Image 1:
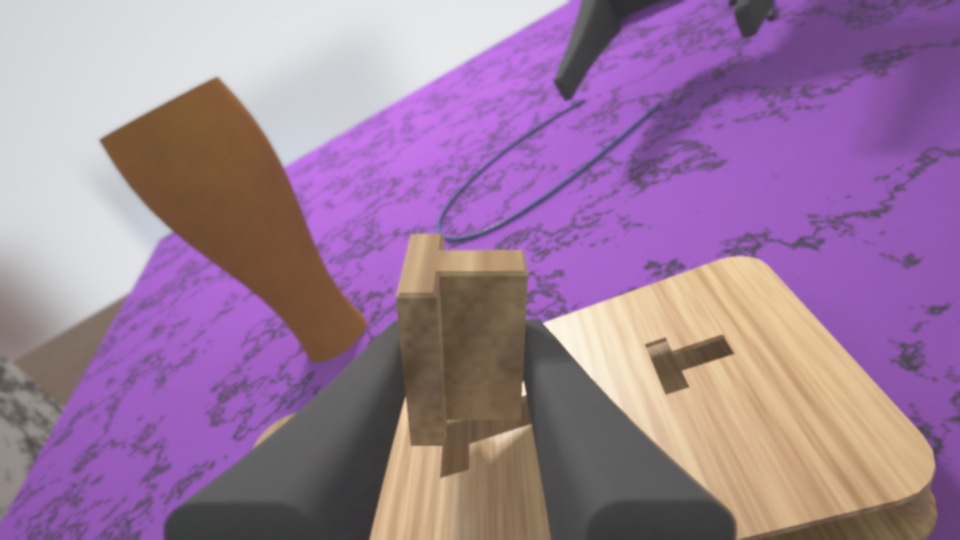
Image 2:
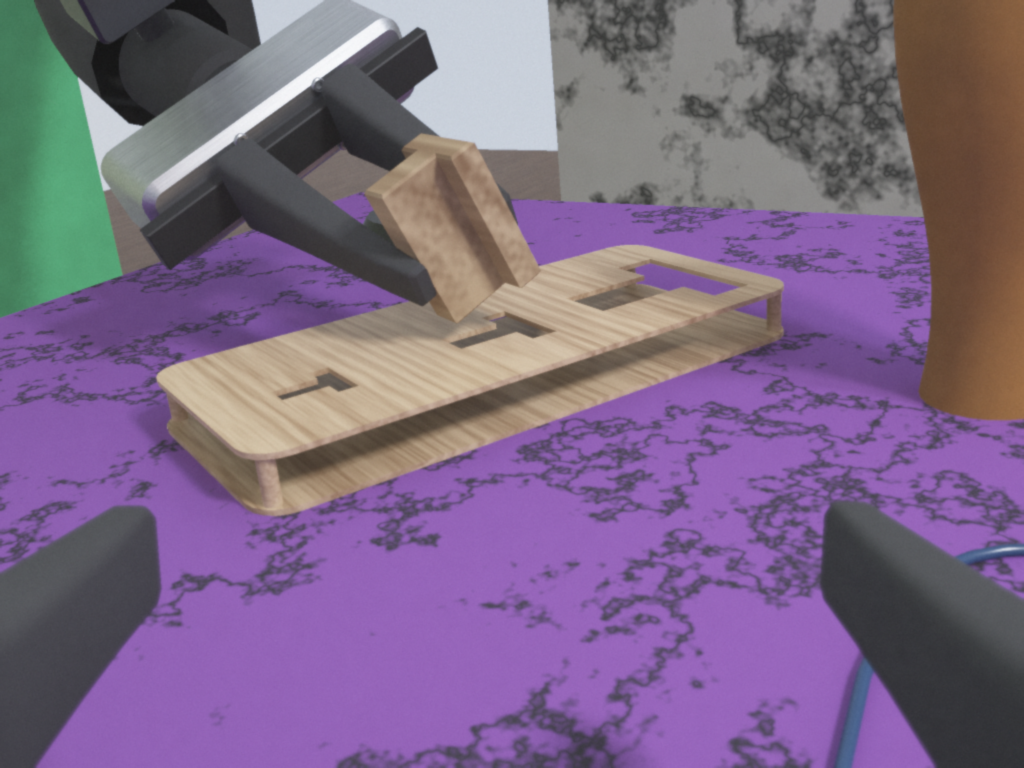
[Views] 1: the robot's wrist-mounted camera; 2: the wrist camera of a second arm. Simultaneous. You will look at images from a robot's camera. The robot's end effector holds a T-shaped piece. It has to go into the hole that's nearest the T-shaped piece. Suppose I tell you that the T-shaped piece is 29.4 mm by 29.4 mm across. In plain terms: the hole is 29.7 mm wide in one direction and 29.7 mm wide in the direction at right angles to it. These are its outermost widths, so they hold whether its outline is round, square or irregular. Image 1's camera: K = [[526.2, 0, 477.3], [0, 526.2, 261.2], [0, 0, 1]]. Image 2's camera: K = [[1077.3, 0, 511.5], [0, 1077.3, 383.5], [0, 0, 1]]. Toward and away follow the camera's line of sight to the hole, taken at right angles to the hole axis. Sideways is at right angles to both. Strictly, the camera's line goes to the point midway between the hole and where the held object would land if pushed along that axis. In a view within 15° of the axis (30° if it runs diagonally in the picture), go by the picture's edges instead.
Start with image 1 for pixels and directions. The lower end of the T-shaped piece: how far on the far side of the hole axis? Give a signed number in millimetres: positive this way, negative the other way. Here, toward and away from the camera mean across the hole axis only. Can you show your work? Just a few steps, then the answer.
Image 1: tip at (467, 406), hole at (486, 422)
Image 2: tip at (481, 292), hole at (491, 332)
Let g be the gap along the axis, d the offset away from image 1's camera, and s the offset to the right in image 1
s ≈ -2.0 mm
In image 1 it looks 6.7 mm out along the axis: 0.74 g + 0.67 d + 0.01 s = 6.7
In image 2 it looks 12.7 mm out along the axis: 0.95 g - 0.18 d - 0.27 s = 12.7
Solving: g = 12.2 mm, d = -3.4 mm
Answer: -3.4
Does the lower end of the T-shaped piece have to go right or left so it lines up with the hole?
Right
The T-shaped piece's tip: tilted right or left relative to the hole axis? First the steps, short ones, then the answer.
Tip at (467, 406)
30 mm back along its center line: (466, 321)
If it were straight, that would be at (417, 330)
The difference has a component of 45.1 px right
At about 3.91 px/mm, that's 45.1 / 3.91 = 11.5 mm
Its back end leans asin(11.5 / 30) = 23° that way, so its tip points left
Answer: Left
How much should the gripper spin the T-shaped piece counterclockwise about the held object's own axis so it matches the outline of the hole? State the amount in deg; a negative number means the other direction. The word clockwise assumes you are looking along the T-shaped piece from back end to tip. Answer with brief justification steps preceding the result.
Across its tip, its midline runs from (419, 406) to (516, 406)
Matched to the hole, that would run from (419, 406) to (516, 406)
So it's rolled about 0°
Answer: 0
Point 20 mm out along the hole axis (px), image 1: (457, 377)
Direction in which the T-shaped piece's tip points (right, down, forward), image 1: [0.01, 0.86, 0.50]
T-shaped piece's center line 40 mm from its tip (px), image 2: (422, 187)
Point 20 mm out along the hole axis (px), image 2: (485, 271)
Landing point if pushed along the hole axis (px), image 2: (485, 329)
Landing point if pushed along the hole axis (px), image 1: (485, 433)
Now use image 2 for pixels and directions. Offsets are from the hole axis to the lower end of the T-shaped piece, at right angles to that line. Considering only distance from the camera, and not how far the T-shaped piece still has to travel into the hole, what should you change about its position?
Move it closer to the camera
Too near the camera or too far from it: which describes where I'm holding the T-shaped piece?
Too far from it.
